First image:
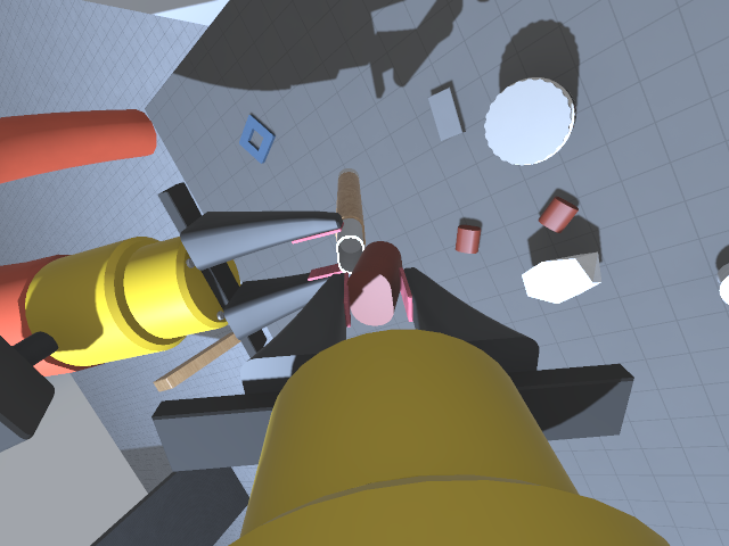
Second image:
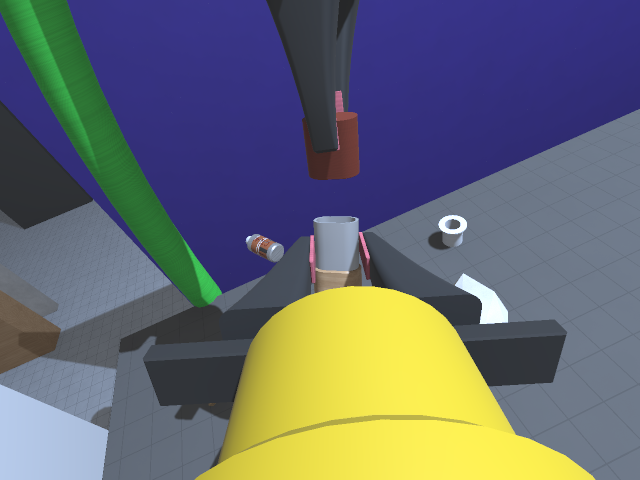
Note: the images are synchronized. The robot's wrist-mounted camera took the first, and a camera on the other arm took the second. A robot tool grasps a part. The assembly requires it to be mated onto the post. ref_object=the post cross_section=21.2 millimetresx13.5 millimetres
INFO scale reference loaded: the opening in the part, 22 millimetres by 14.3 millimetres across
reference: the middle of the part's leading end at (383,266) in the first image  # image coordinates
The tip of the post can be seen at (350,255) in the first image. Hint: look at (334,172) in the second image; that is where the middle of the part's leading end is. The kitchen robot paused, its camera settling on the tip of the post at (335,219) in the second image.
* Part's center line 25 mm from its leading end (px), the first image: (371,296)
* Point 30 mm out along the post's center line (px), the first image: (351,286)
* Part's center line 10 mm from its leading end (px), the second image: (332,153)
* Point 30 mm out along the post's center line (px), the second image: (333,154)
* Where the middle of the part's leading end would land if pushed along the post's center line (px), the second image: (335,213)
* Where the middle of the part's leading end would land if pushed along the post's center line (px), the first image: (379,247)

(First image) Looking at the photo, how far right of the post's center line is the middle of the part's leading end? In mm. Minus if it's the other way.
15

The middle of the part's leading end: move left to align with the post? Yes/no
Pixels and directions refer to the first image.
Yes

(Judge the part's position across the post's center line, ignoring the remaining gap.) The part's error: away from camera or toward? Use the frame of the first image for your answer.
Toward the camera.

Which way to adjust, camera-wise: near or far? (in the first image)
Far.

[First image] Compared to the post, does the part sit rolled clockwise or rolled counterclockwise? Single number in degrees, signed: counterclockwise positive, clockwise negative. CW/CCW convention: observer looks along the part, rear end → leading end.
4

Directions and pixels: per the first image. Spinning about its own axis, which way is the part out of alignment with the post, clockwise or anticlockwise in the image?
It's out anticlockwise.

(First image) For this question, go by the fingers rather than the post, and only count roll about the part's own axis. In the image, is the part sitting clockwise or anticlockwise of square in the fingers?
anticlockwise

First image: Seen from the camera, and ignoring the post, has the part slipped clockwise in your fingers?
No

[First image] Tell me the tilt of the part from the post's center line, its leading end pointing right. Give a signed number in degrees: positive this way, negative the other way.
16
